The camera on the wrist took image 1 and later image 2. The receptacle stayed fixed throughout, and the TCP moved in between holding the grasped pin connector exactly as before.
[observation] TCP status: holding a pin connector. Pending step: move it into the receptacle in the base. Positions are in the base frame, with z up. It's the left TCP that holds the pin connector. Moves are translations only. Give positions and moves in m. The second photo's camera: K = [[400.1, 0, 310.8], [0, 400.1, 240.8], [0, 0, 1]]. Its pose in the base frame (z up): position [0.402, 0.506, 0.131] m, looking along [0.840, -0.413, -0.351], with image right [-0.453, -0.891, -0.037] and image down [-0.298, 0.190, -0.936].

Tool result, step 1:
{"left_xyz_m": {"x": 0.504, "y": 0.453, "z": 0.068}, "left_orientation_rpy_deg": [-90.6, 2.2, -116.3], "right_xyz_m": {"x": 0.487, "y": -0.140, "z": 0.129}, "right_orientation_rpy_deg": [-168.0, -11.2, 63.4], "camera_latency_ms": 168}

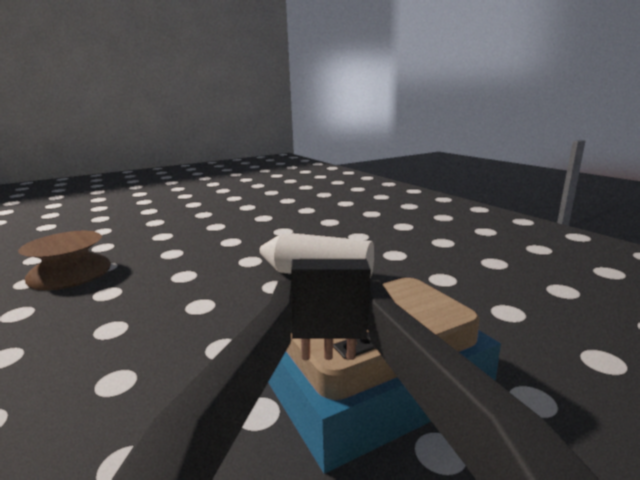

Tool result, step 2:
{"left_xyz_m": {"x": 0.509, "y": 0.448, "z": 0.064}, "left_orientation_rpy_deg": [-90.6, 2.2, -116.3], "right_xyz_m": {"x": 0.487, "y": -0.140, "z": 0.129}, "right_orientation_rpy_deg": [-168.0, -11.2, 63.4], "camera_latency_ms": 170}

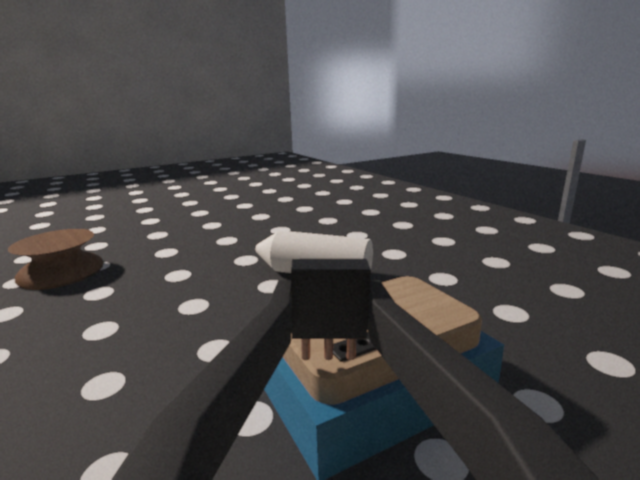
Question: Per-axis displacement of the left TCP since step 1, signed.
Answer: {"x": 0.005, "y": -0.005, "z": -0.004}

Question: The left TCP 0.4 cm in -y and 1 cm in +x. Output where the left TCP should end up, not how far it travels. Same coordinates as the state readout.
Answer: {"x": 0.519, "y": 0.444, "z": 0.064}

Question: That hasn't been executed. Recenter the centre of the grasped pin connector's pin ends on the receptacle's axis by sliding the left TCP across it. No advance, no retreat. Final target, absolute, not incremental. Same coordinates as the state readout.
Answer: {"x": 0.514, "y": 0.430, "z": 0.064}
